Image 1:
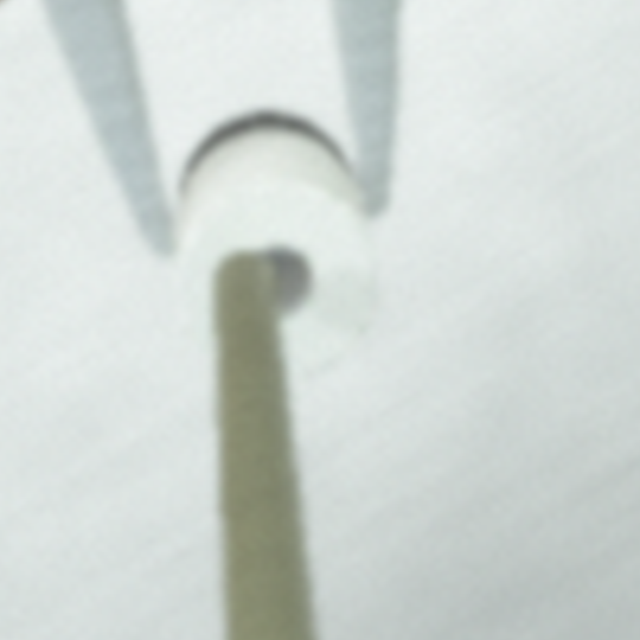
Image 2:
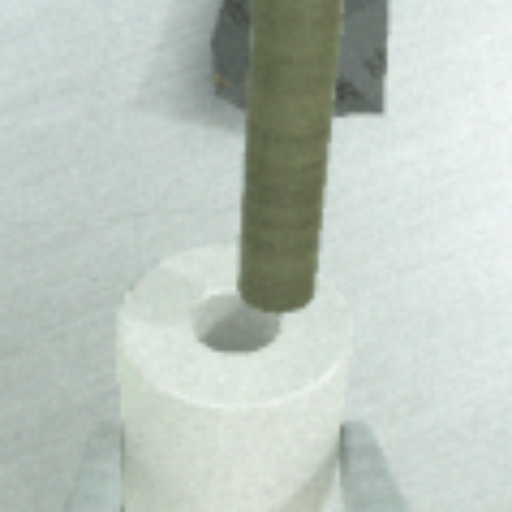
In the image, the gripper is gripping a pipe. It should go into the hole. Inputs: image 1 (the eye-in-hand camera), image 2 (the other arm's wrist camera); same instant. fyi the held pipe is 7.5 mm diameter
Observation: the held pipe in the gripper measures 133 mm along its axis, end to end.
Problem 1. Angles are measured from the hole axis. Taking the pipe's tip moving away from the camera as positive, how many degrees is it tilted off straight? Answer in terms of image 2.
-3°
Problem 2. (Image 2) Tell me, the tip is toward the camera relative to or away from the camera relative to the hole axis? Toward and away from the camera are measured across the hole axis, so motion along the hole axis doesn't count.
toward
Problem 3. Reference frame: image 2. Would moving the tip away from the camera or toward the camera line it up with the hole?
away
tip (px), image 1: x=244, y=281
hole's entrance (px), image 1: x=278, y=284
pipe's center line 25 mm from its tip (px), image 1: x=249, y=358
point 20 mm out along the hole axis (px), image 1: x=284, y=334
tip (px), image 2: x=276, y=287
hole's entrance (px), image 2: x=234, y=319
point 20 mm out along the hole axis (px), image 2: x=242, y=160
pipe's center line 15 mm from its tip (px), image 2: x=286, y=157
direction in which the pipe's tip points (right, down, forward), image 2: [-0.01, 0.72, 0.70]
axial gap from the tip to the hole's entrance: 7.2 mm
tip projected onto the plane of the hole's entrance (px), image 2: x=272, y=341
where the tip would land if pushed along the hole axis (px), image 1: x=242, y=264
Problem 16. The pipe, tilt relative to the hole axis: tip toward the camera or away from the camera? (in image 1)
toward
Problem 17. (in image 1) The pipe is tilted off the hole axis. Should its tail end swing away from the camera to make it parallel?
no
